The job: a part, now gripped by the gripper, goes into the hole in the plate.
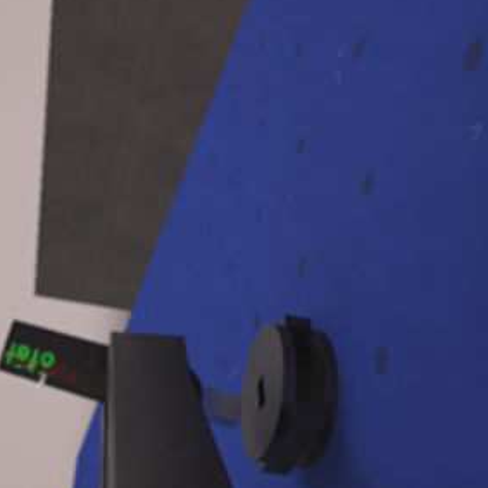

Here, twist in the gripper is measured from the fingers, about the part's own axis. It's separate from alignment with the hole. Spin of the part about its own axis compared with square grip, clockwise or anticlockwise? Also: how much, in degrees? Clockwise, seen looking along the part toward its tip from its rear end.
Unclear from this view: probably between 20 degrees clockwise and 8 degrees anticlockwise. I'd look again from closer, or from another side.
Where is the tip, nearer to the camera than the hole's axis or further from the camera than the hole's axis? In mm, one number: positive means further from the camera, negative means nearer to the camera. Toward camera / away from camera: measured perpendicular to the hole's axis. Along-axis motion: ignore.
2
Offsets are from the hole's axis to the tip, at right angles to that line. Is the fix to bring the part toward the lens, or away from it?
Toward the lens, 2 mm.
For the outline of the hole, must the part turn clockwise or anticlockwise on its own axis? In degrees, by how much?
Unclear from this view: somewhere between 23 degrees clockwise and 5 degrees anticlockwise. I'd look again from closer, or from another side.
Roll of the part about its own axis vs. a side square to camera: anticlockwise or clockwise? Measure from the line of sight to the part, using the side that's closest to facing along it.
Anticlockwise
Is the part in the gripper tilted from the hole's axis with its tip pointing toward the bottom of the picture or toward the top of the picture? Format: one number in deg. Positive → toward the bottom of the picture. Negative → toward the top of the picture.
7
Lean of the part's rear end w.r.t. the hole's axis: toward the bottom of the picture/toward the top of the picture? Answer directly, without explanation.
Up
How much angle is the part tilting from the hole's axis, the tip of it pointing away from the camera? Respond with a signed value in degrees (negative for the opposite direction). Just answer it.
2
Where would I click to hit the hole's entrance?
[261, 392]
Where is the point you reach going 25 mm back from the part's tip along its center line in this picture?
[137, 383]
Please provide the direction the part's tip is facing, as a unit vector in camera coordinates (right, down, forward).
[0.96, 0.29, 0.04]
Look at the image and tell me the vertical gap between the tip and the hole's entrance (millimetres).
4
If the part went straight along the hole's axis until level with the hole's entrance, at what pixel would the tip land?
[256, 416]
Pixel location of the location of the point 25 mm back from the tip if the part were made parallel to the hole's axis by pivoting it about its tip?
[134, 396]
